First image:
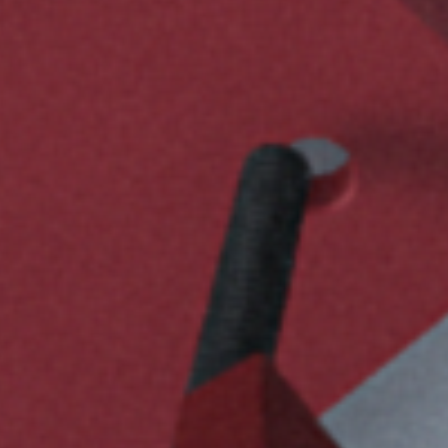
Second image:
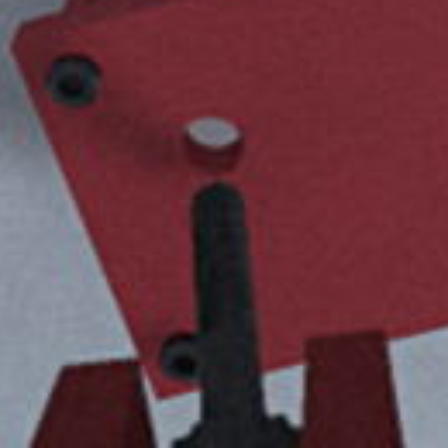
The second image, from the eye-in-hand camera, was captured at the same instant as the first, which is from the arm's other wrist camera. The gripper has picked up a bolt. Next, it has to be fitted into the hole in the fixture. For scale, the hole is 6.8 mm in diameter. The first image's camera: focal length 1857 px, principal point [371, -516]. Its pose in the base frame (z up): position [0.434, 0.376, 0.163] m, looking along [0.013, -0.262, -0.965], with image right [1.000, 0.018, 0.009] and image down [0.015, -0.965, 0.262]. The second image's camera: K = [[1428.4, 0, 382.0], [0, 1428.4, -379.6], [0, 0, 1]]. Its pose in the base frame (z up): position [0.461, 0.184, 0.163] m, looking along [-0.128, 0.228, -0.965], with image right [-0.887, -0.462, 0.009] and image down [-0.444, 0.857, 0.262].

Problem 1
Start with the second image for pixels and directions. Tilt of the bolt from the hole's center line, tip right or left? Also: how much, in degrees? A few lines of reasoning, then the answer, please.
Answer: Tip at [217, 204]
30 mm back along its center line: [233, 414]
If it were straight, that would be at [182, 427]
The difference has a component of 48.6 px right
At about 11.37 px/mm, that's 48.6 / 11.37 = 4.3 mm
Its tail end leans asin(4.3 / 30) = 8° that way, so its tip points left
So: 8 degrees left
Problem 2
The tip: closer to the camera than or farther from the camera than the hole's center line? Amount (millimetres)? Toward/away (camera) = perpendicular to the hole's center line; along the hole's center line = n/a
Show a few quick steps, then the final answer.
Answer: The second image: tip at [217, 204], hole at [210, 147]
The first image: tip at [277, 169], hole at [313, 176]
Let g be the gap along the axis, d the offset away from the second image's camera, and s the offset to the right in the second image
s ≈ 1.8 mm
In the second image it looks 5.5 mm out along the axis: 0.59 g + 0.81 d - 0.01 s = 5.5
In the first image it looks -0.4 mm out along the axis: 0.58 g - 0.77 d + 0.26 s = -0.4
Solving: g = 3.8 mm, d = 4.0 mm
So: 4.0 mm farther
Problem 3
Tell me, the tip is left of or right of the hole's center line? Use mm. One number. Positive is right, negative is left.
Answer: 1.8
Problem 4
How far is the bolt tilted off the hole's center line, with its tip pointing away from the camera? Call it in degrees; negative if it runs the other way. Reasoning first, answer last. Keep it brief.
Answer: If it were straight, the bolt would be seen about 38° from end-on
It's seen about 35° from end-on
Its tail end leans 38 - 35 = 3° closer to the camera, so its tip points farther from the camera
So: 3
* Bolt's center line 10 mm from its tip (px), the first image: [257, 259]
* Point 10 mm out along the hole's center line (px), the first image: [311, 254]
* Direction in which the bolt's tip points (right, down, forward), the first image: [0.11, -0.35, 0.93]
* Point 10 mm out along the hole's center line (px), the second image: [199, 207]
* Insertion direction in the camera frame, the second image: [-0.01, -0.26, 0.97]
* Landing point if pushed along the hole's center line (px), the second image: [221, 181]
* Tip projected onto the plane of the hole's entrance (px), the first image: [279, 141]
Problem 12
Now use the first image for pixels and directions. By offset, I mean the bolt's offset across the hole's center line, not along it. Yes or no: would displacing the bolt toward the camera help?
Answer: No
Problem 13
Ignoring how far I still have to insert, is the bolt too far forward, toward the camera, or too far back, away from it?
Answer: It's too far forward.
